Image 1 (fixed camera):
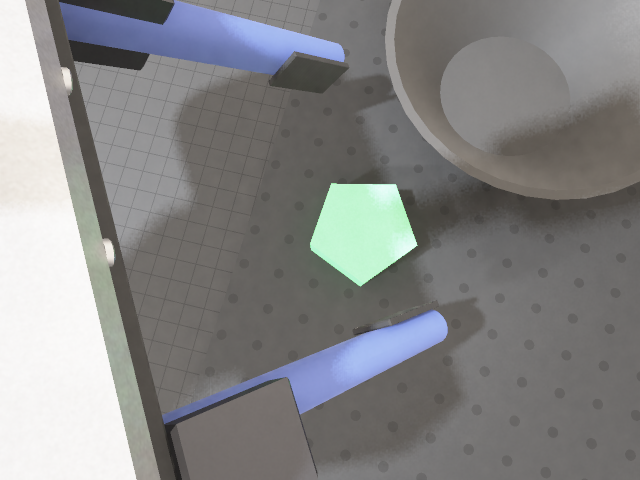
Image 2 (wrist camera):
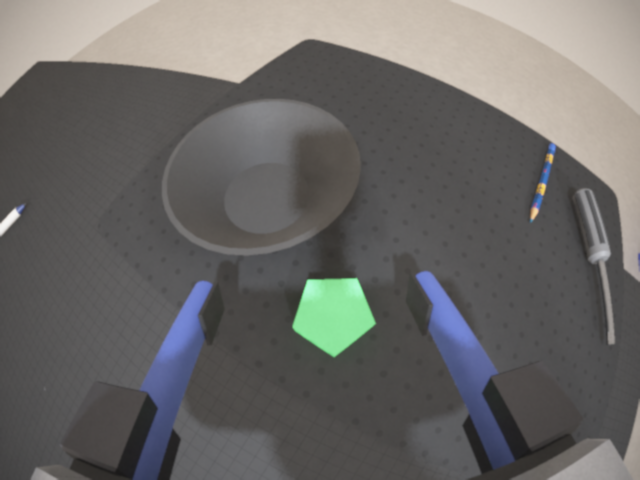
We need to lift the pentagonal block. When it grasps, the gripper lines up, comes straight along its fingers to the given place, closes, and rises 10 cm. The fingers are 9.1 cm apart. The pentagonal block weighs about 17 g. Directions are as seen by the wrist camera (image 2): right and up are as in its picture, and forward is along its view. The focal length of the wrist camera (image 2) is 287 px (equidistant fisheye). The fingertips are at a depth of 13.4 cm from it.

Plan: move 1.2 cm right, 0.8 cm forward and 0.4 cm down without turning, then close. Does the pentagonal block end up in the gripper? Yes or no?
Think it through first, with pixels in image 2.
Open fingertips: (249, 301) and (423, 291)
Their height above the table: 2.5 cm
Way in: clear.
Between the pads: nothing. They close 0.4 cm to the side of it.
Answer: No
